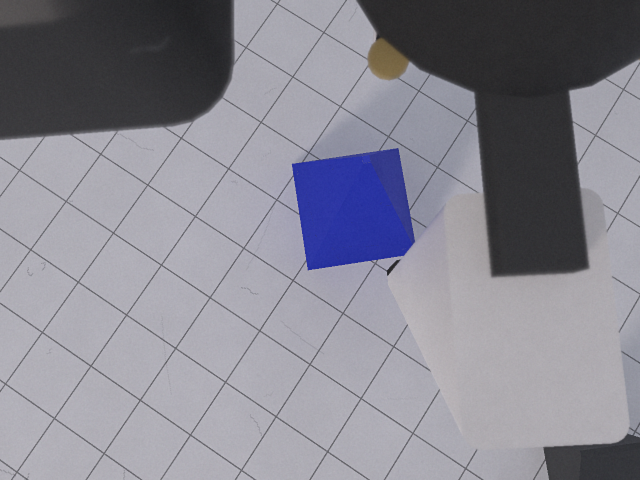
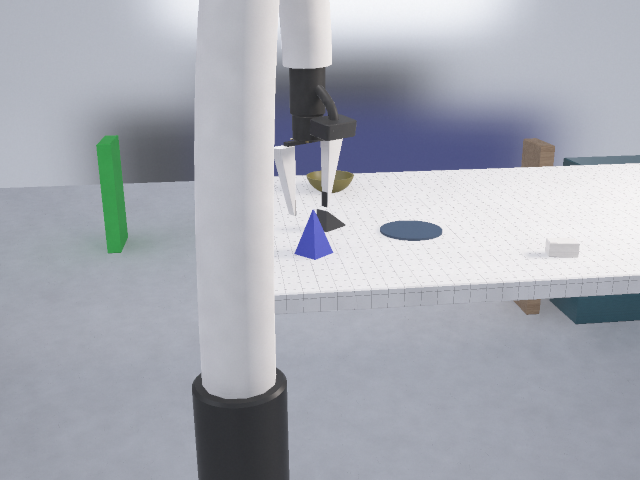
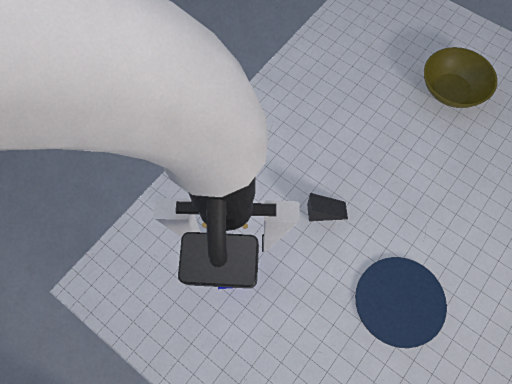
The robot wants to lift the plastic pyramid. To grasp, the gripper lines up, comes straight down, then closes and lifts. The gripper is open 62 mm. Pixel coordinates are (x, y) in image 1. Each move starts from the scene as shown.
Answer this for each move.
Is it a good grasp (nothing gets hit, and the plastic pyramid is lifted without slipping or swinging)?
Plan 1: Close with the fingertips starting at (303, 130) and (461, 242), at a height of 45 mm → Yes.
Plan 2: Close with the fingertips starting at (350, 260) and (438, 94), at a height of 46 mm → No.
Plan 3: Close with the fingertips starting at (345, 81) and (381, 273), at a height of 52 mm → Yes.
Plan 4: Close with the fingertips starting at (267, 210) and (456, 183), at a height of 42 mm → Yes.
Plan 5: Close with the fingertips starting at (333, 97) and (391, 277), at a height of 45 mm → Yes.
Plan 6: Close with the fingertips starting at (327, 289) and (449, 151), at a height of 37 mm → No.
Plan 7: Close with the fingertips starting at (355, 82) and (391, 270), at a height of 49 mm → Yes.
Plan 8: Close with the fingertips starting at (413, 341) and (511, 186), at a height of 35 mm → No.
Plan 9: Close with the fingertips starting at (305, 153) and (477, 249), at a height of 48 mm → Yes.
